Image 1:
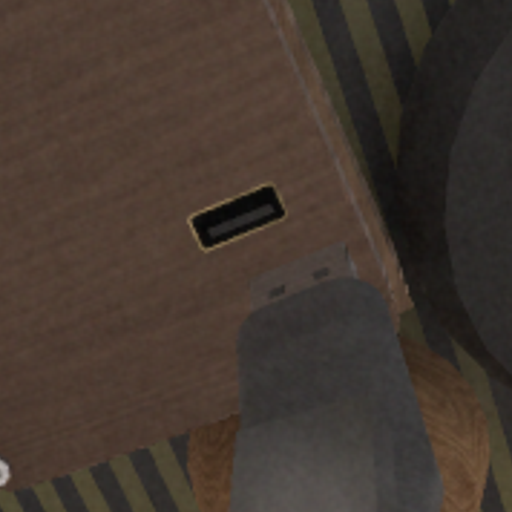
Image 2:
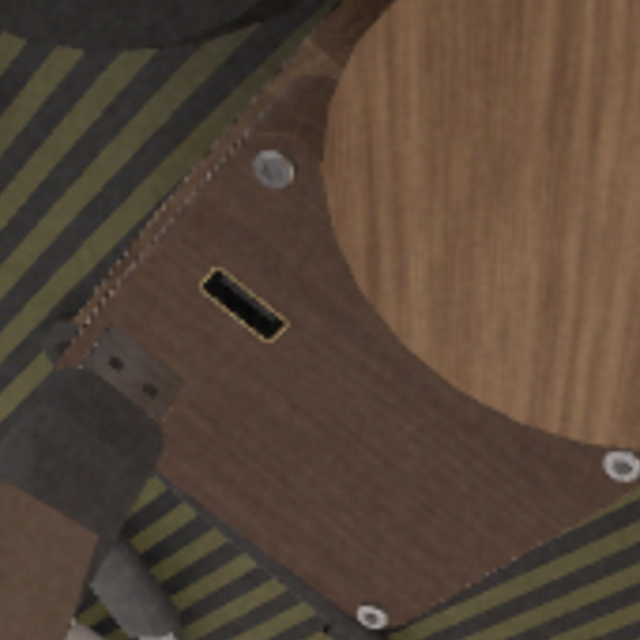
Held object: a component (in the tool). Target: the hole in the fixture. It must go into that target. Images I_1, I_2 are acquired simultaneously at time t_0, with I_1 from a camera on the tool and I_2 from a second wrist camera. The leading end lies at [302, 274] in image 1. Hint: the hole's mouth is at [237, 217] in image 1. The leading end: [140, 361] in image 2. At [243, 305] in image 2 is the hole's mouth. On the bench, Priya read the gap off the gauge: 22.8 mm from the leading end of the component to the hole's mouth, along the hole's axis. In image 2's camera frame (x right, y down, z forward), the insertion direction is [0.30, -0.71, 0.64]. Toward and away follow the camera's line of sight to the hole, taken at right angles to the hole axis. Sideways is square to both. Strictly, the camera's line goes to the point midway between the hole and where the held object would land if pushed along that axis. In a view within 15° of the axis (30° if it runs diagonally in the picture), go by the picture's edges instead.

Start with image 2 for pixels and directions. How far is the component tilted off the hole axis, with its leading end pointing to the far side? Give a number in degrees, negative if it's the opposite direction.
+8

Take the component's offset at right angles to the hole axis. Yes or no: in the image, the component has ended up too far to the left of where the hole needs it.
Yes

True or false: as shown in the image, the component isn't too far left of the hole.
False

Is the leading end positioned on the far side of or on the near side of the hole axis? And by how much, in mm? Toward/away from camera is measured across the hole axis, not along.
4.0 mm to the near side

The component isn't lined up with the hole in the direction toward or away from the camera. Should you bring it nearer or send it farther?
Farther

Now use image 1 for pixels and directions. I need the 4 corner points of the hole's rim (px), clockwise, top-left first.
[188, 218], [271, 183], [286, 215], [204, 249]

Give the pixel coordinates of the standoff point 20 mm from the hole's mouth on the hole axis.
[231, 269]

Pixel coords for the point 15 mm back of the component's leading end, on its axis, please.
[314, 343]

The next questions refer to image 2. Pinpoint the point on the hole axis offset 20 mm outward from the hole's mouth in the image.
[186, 395]

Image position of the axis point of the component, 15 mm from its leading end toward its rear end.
[95, 431]

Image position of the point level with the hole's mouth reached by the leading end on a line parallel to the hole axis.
[210, 259]

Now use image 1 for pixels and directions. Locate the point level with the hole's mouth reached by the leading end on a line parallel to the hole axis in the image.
[298, 214]
